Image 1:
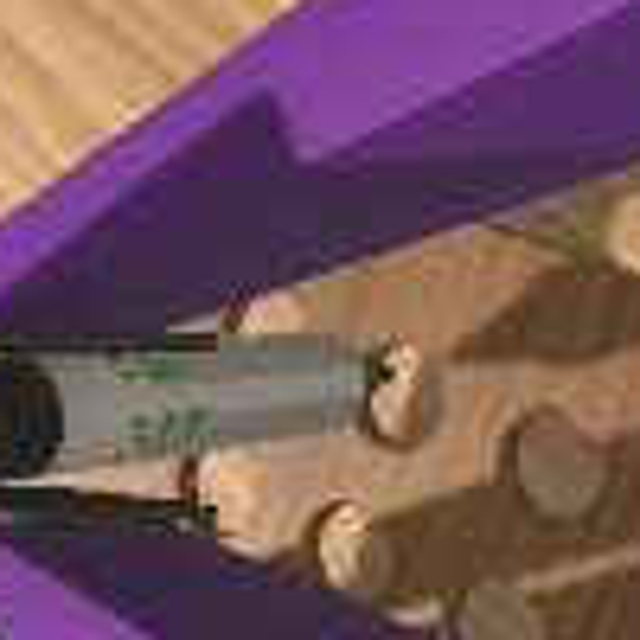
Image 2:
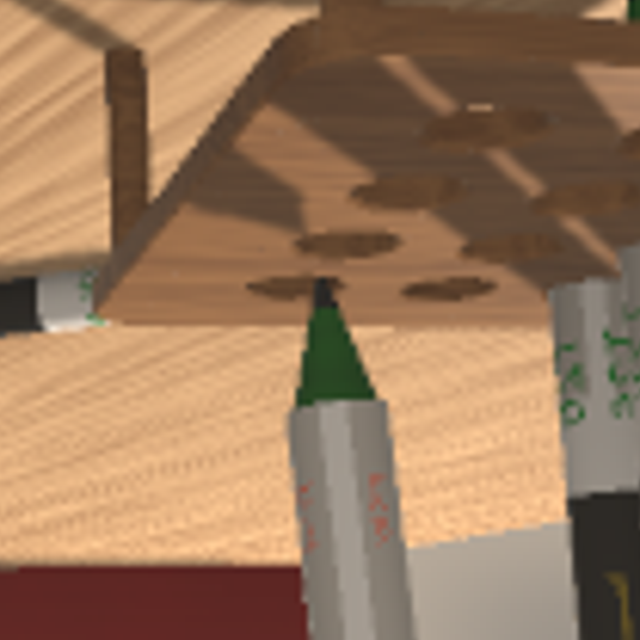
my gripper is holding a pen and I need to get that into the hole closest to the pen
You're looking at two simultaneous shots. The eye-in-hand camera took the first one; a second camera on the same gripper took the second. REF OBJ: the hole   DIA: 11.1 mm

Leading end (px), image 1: [393, 372]
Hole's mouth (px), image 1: [396, 396]
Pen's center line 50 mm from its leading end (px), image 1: [77, 410]
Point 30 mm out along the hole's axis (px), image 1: [229, 404]
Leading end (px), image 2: [321, 278]
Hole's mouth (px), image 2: [345, 245]
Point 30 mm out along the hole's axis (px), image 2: [365, 535]
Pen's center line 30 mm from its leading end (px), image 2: [355, 572]
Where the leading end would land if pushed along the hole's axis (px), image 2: [318, 242]
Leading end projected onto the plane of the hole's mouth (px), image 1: [412, 371]
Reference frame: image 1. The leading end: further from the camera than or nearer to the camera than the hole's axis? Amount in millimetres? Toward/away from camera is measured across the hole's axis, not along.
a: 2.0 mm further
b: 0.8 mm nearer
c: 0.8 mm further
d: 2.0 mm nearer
d
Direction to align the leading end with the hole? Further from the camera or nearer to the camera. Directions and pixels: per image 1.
Further
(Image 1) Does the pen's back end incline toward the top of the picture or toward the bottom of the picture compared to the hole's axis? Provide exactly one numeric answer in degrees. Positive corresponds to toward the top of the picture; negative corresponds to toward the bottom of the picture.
-3
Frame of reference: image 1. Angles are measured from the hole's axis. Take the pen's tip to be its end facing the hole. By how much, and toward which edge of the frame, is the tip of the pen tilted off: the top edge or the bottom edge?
3° toward the top edge
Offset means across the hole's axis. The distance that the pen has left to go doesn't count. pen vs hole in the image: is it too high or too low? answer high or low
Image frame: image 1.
high
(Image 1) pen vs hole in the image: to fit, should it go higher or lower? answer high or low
low
